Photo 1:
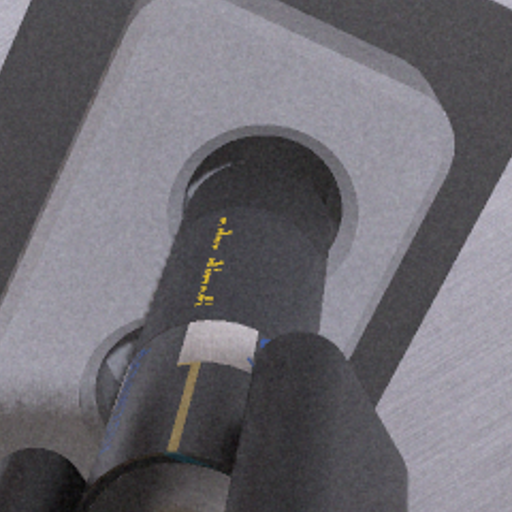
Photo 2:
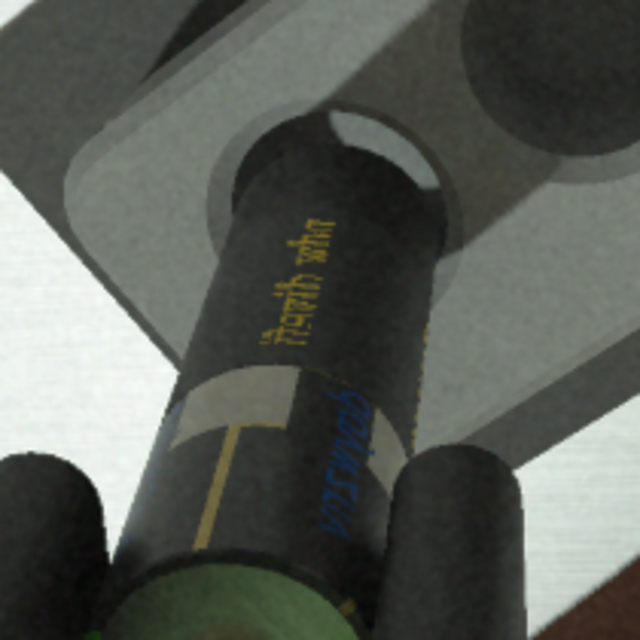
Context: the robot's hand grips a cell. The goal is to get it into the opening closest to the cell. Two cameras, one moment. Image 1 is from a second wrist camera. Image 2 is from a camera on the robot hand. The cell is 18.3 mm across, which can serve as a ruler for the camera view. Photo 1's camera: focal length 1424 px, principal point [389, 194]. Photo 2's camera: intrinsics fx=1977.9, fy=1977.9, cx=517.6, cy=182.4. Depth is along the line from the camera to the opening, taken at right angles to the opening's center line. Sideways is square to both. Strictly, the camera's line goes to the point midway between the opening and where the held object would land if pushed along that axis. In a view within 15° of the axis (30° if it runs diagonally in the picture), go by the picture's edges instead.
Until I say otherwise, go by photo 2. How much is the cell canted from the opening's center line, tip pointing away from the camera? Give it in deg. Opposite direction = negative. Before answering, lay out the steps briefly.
Tip at [336, 236]
50 mm back along its center line: [264, 543]
If it were straight, that would be at [162, 542]
The difference has a component of 44.8 px towards the camera
At about 12.32 px/mm, that's 44.8 / 12.32 = 3.6 mm
Its back end leans asin(3.6 / 50) = 4° that way, so its tip points away from the camera
Answer: 4

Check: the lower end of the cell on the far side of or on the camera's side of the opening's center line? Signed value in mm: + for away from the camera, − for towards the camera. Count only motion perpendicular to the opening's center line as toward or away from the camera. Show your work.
Photo 2: tip at [336, 236], opening at [333, 223]
Photo 1: tip at [257, 229], opening at [263, 216]
Let g be the gap along the axis, d the offset away from photo 2's camera, and s the offset to the right in photo 2
s ≈ 0.8 mm
In photo 2 it looks 1.0 mm out along the axis: 0.46 g + 0.89 d = 1.0
In photo 1 it looks 1.5 mm out along the axis: 0.34 g - 0.93 d - 0.12 s = 1.5
Solving: g = 3.2 mm, d = -0.5 mm
Answer: -0.5

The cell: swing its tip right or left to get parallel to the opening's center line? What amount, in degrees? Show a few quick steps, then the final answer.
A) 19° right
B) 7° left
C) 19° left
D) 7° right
Tip at [336, 236]
50 mm back along its center line: [264, 543]
If it were straight, that would be at [162, 542]
The difference has a component of 89.0 px right
At about 15.06 px/mm, that's 89.0 / 15.06 = 5.9 mm
Its back end leans asin(5.9 / 50) = 7° that way, so its tip points left
Answer: D

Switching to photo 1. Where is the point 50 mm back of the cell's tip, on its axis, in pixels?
[205, 449]

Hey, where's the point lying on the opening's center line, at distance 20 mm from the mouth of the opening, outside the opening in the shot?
[268, 275]

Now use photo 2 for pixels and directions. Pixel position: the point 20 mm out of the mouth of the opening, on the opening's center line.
[277, 320]

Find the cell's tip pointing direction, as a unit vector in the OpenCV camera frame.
[0.01, -0.38, 0.92]

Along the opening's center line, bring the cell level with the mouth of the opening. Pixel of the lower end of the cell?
[344, 222]

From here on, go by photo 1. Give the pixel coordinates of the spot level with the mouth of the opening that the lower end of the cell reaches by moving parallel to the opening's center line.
[256, 220]

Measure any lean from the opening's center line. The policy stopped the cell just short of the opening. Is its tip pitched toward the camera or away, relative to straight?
Its tip is pitched toward the camera.

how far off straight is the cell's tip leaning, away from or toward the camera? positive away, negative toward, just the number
-3°
